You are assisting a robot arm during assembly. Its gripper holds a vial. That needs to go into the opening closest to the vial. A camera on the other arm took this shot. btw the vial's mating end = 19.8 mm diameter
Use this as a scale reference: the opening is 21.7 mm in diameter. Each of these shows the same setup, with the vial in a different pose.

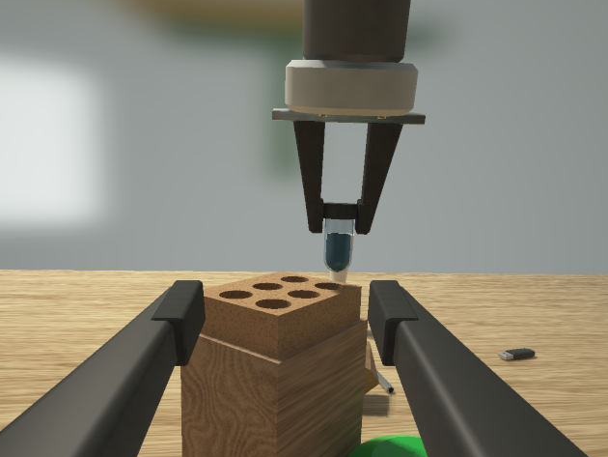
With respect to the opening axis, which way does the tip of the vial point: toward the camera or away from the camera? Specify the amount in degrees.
0°
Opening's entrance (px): (329, 286)

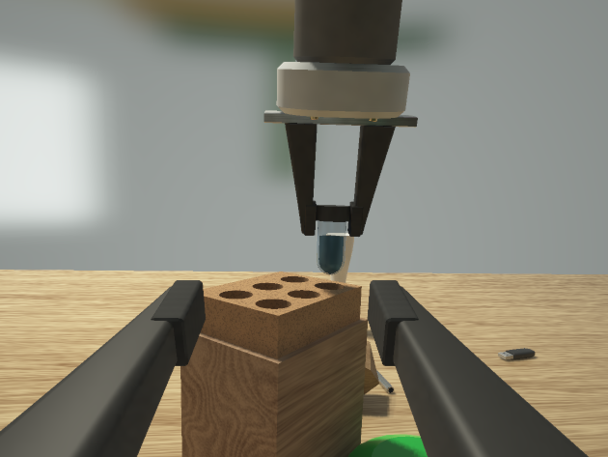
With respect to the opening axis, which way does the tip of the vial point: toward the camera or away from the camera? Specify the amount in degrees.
0°
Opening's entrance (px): (329, 286)

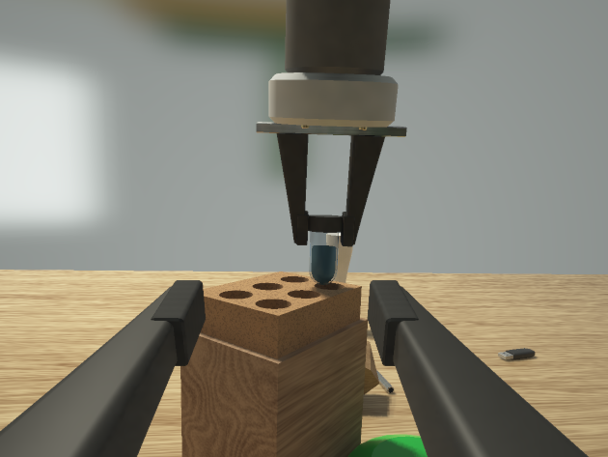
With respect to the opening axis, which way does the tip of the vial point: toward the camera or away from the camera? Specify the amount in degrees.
0°
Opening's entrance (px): (329, 286)

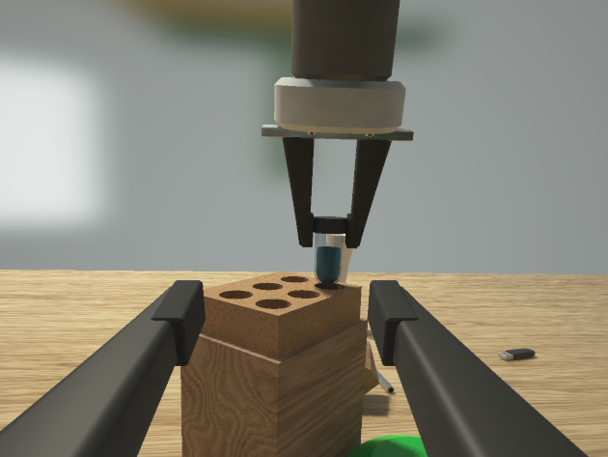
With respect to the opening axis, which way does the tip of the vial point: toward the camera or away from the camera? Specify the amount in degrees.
0°
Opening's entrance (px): (329, 286)

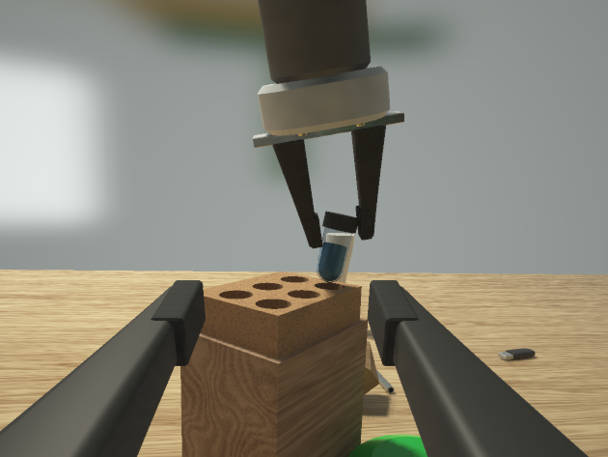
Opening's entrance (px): (329, 286)

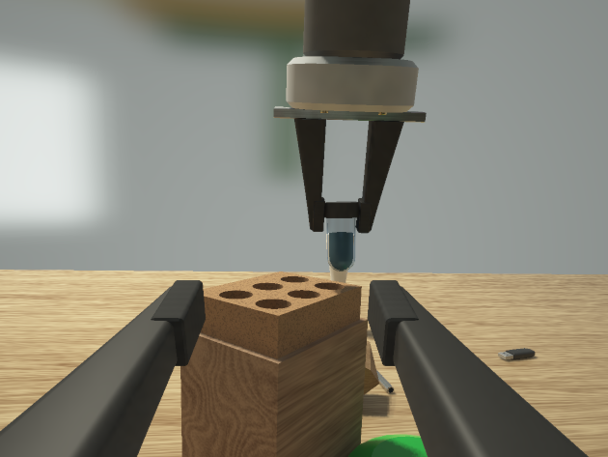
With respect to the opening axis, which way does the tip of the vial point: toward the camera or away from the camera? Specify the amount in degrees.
0°
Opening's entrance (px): (329, 286)

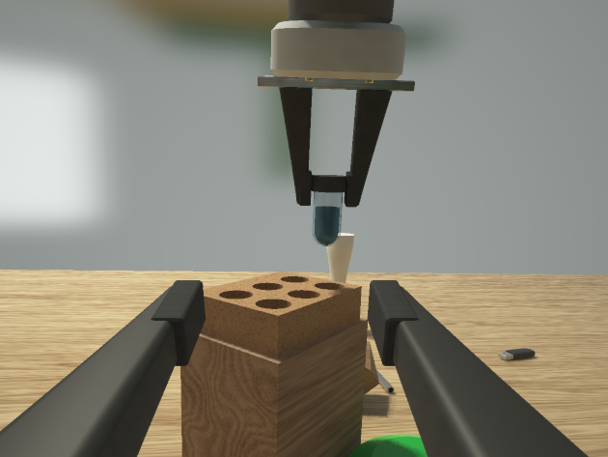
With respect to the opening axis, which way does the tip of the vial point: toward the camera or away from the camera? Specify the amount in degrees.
4° away
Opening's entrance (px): (329, 286)

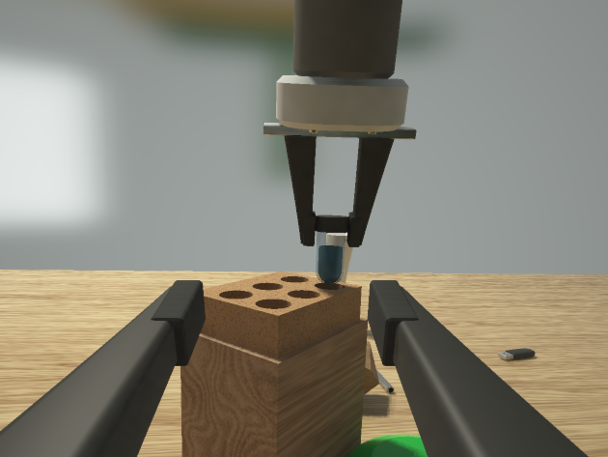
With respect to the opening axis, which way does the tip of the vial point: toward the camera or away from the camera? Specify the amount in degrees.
0°
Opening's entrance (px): (329, 286)
